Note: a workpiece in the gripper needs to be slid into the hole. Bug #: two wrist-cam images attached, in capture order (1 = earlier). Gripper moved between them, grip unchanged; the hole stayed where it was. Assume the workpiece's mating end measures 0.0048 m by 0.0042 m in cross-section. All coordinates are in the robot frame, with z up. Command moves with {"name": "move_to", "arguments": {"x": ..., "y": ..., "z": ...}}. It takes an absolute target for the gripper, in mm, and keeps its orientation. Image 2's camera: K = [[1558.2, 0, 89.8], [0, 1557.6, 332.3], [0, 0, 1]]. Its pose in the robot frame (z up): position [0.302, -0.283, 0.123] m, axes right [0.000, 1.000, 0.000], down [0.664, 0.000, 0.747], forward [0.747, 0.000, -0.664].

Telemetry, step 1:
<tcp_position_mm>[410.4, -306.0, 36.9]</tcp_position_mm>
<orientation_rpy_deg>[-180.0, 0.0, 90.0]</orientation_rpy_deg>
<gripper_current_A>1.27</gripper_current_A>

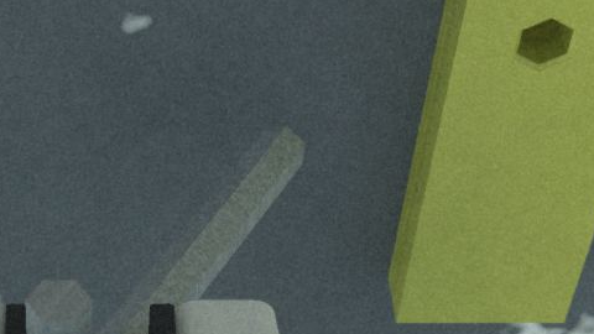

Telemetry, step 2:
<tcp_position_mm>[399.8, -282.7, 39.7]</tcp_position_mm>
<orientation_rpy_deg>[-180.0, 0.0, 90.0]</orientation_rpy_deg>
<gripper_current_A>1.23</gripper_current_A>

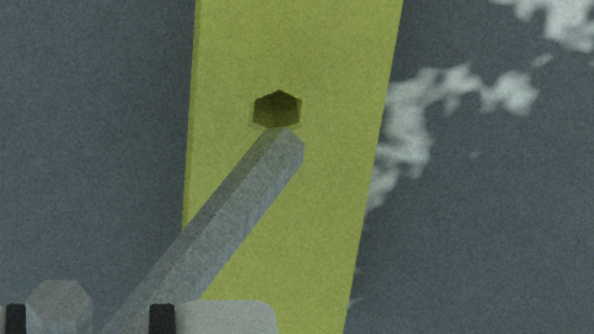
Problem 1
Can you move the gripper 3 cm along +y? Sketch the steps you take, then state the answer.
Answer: Now at [399.8, -282.7, 39.7]
Move by [0.0, 30.0, 0.0]
x: 399.8 + 0.0 = 399.8
y: -282.7 + 30.0 = -252.7
z: 39.7 + 0.0 = 39.7
Answer: {"name": "move_to", "arguments": {"x": 399.8, "y": -252.7, "z": 39.7}}
